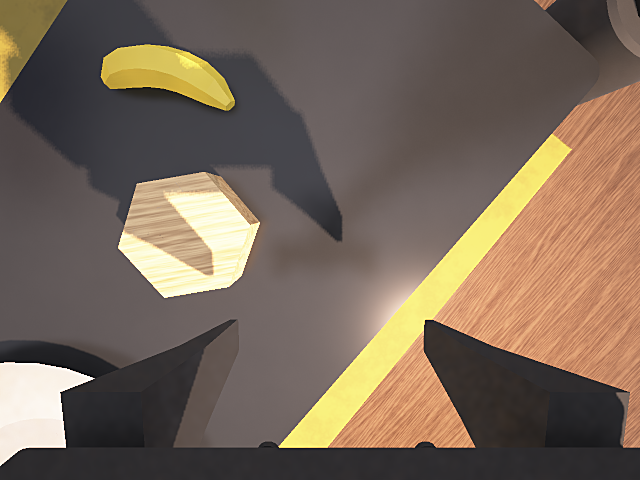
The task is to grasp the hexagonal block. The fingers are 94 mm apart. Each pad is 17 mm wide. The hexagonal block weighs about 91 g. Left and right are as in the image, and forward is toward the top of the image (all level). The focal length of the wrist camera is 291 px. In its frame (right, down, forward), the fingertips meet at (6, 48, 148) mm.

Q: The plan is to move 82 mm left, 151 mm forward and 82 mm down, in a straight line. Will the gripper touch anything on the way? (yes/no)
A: yes

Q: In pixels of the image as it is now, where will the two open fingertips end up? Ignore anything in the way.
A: (150, 86) and (279, 87)

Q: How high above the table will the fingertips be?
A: -7 mm

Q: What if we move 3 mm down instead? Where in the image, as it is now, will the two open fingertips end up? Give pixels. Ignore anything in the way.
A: (240, 331) and (421, 332)

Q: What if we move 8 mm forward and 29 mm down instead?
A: (251, 301) and (407, 301)
